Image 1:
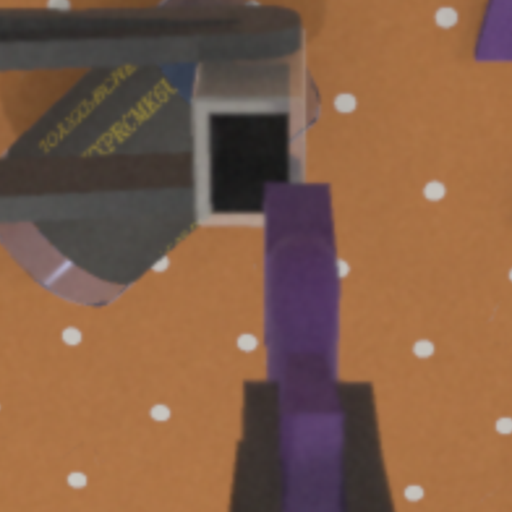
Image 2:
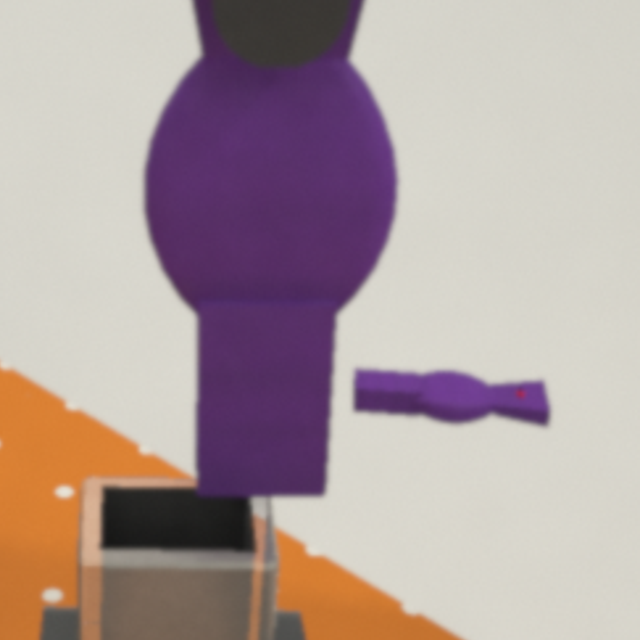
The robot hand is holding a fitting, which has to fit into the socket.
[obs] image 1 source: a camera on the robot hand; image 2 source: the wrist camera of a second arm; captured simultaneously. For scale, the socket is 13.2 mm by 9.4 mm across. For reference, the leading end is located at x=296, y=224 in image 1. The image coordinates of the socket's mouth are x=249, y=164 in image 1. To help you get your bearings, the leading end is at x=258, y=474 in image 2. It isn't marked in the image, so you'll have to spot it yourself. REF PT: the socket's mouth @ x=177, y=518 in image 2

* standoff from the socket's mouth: 1.0 mm
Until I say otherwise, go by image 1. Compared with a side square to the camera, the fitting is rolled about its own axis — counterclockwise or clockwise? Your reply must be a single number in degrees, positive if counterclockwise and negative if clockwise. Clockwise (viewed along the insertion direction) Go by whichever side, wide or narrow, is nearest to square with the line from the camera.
-4
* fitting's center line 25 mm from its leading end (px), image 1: x=301, y=329
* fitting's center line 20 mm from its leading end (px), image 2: x=266, y=273
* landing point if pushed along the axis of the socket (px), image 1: x=296, y=220
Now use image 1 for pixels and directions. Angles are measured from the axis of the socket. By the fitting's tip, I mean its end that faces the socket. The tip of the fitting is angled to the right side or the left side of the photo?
It is angled to the left side.
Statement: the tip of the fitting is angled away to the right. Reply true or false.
false
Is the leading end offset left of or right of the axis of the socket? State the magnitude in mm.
right, 6.0 mm
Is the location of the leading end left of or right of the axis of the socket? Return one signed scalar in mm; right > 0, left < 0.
6.0
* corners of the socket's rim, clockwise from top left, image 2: x=103, y=486, x=248, y=489, x=255, y=551, x=101, y=548
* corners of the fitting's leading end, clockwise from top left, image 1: x=266, y=183, x=328, y=183, x=325, y=264, x=265, y=264
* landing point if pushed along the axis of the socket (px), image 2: x=258, y=483
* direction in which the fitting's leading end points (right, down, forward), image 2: [0.01, 0.89, 0.46]
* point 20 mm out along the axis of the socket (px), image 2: x=185, y=316
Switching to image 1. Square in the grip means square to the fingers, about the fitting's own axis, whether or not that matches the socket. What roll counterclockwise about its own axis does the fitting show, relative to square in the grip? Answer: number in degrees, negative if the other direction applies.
0
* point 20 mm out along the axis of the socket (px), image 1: x=243, y=244
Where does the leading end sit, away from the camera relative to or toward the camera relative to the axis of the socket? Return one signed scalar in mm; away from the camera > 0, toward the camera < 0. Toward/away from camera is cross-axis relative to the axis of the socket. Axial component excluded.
7.3
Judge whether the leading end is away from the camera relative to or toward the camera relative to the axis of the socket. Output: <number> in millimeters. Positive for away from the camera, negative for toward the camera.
7.3
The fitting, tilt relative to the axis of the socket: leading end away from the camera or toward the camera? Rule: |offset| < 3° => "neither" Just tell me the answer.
neither
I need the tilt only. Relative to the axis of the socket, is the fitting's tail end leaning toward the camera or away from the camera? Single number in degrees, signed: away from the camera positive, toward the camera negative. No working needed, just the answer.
-1
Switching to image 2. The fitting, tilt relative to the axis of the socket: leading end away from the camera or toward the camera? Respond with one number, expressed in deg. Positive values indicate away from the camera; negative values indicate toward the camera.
-1
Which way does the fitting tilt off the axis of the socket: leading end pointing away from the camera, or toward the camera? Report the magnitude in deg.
toward, 1°
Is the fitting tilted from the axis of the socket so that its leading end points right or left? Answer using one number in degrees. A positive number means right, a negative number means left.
2
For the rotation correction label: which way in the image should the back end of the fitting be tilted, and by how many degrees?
Right, 2°
